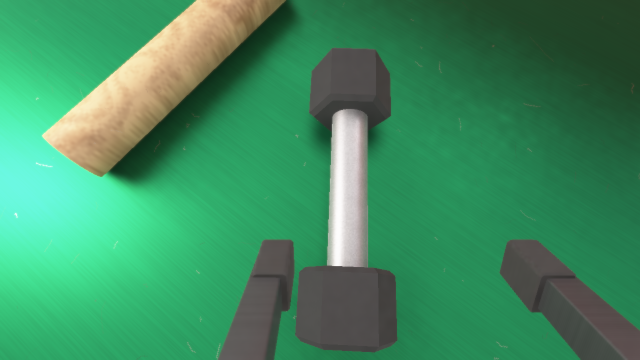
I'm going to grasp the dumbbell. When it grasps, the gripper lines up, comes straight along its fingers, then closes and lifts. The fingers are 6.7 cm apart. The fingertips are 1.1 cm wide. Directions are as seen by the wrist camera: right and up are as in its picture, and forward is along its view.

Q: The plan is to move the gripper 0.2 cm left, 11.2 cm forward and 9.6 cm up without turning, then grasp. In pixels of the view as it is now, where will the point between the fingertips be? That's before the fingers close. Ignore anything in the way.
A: (354, 73)

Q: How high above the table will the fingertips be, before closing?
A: 4.0 cm

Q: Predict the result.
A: It slips out of the fingers as they lift.
